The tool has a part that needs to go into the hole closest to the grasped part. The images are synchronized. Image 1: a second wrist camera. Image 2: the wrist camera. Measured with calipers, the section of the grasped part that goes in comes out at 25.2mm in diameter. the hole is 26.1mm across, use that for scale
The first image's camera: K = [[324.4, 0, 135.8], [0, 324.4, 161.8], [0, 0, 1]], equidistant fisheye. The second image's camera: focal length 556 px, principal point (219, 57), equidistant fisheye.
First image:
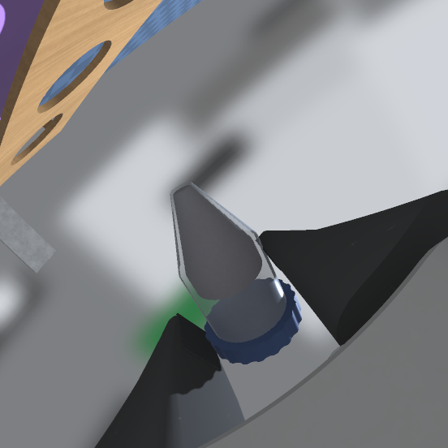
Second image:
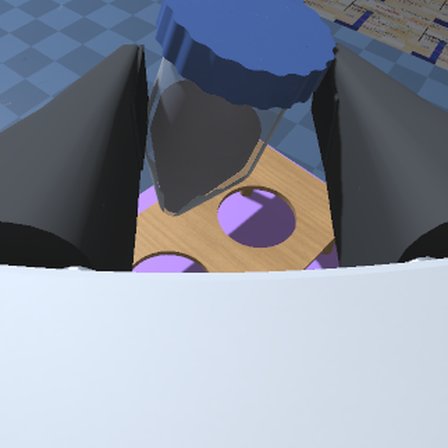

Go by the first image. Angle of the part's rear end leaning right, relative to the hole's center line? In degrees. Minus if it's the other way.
-14
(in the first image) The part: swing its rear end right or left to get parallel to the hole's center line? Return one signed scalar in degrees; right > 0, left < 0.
+14
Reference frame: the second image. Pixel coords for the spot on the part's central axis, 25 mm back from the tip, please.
(203, 133)
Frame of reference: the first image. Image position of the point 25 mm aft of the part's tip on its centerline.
(220, 260)
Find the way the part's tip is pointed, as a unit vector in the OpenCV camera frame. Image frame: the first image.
[-0.50, -0.85, -0.14]
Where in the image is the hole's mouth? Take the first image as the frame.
(74, 77)
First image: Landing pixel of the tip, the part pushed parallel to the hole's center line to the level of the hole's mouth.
(73, 78)
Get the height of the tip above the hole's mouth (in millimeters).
39.5
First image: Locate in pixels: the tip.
(180, 187)
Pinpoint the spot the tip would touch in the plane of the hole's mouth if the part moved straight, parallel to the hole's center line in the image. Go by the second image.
(170, 289)
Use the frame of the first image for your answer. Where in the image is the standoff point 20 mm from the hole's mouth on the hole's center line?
(129, 132)
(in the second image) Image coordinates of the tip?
(172, 205)
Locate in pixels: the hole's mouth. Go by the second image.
(169, 287)
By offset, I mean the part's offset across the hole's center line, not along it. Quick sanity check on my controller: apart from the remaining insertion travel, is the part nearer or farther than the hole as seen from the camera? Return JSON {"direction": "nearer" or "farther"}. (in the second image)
{"direction": "nearer"}
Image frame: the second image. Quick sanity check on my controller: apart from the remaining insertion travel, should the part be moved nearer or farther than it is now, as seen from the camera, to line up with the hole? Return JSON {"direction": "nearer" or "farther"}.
{"direction": "farther"}
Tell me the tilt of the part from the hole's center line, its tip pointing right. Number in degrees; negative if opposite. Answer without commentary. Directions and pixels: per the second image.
-14
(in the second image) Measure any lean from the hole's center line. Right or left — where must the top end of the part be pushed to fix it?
It must be pushed to the left.
